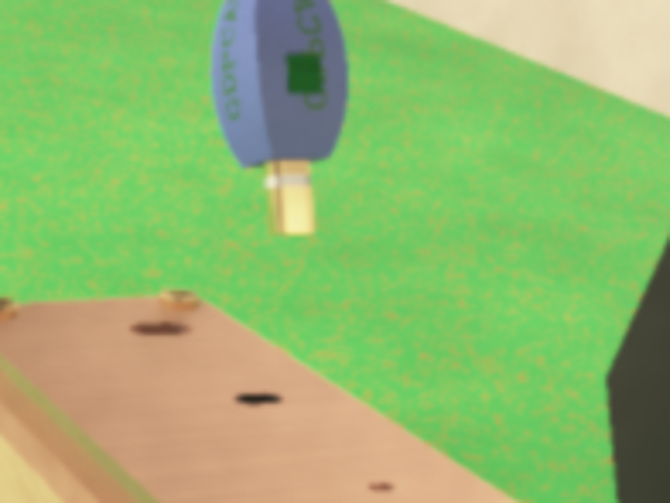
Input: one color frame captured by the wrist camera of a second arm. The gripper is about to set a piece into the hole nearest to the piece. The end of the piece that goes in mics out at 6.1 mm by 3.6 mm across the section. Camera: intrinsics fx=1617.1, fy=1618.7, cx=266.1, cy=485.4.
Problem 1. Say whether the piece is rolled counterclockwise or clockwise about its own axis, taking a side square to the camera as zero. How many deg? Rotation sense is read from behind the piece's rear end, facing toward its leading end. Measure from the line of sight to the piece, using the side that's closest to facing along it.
Can't tell exactly from this view: somewhere between 1° counterclockwise and 35° counterclockwise. I'd look again from closer, or from another side.
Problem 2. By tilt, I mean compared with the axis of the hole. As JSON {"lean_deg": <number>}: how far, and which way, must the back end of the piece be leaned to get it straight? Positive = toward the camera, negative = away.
{"lean_deg": 19}
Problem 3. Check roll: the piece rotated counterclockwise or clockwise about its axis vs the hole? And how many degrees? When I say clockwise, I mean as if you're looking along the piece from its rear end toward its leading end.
Can't tell exactly from this view: probably between 23° clockwise and 11° counterclockwise. A closer look or another angle would help.
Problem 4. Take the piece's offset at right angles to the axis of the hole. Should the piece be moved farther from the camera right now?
Yes
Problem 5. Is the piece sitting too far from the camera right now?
No
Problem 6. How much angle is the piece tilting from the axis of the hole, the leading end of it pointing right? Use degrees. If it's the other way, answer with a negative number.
10
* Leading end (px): x=292, y=234
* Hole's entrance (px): x=258, y=398
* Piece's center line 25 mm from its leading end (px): x=275, y=35
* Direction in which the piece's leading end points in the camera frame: [0.08, 0.99, 0.06]
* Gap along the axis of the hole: 23.3 mm
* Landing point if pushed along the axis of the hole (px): x=274, y=407
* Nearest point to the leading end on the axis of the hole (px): x=275, y=227
